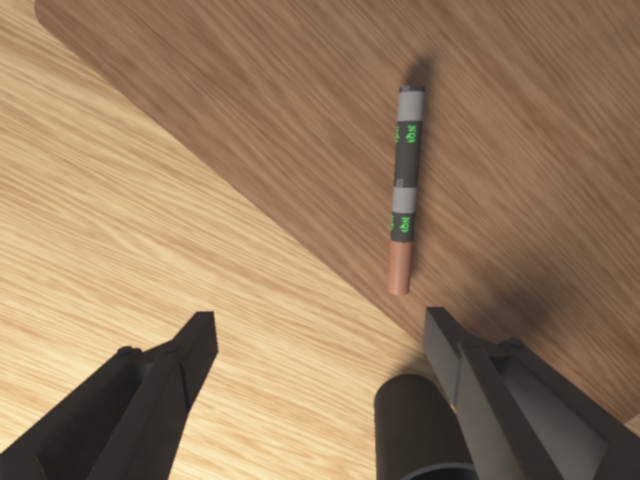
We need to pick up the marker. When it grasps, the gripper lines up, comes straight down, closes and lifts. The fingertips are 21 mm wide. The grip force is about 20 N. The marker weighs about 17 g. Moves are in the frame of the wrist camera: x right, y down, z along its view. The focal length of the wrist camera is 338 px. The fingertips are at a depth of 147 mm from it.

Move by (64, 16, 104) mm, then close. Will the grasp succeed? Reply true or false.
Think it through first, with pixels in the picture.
Open fingertips: (345, 314) and (467, 312)
Their height above the table: 16 mm
Way in: clear.
Between the pads: nothing. They close 5 mm to the side of it.
Answer: false

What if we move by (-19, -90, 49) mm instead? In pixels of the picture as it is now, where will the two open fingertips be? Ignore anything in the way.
(209, 152) and (364, 149)

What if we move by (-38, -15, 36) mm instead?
(166, 286) and (333, 283)

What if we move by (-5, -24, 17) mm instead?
(216, 273) and (402, 270)

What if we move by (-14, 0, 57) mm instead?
(222, 306) and (372, 303)

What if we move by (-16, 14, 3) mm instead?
(182, 362) and (385, 358)

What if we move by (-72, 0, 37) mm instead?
(103, 313) and (270, 310)

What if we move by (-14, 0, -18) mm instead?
(165, 345) and (402, 340)

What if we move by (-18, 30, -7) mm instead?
(168, 409) and (386, 404)
